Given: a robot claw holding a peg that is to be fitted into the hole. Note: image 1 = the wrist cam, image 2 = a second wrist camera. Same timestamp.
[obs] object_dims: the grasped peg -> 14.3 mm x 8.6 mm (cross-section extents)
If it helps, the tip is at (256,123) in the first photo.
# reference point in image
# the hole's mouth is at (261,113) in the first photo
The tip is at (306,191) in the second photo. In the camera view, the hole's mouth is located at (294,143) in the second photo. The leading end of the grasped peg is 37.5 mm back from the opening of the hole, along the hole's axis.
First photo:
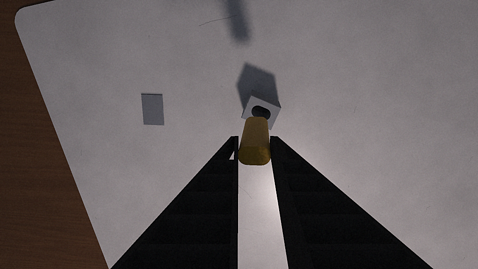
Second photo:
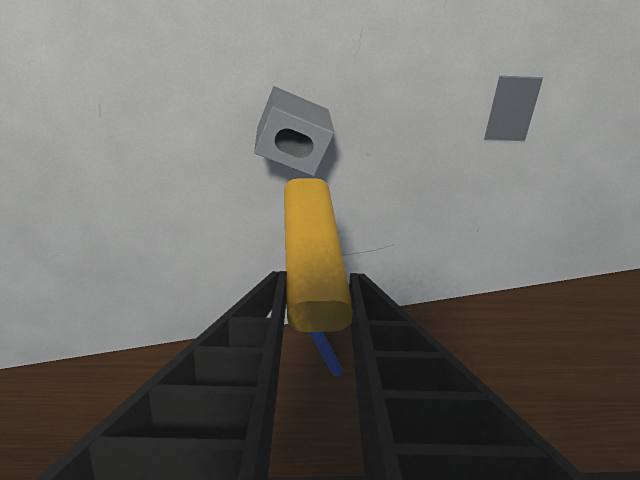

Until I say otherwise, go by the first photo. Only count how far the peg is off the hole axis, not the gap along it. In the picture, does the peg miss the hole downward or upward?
It misses upward in the picture.
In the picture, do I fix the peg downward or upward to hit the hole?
Fix it downward in the picture.
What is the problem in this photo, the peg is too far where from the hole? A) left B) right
A
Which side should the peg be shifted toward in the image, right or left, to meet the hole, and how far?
Right, 3.1 mm
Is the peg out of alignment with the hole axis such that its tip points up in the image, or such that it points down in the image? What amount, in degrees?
1° down
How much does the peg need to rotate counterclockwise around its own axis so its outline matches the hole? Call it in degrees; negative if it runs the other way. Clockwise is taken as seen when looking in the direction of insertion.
-22
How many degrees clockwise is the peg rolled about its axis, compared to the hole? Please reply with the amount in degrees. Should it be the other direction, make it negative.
-22
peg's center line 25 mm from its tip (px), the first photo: (255,134)
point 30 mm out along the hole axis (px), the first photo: (261,122)
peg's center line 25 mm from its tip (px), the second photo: (311,232)
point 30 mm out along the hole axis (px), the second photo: (296,176)
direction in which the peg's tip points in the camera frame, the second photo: [-0.07, -0.55, 0.83]
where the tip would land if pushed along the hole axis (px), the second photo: (302,147)
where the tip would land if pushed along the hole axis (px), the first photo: (256,110)
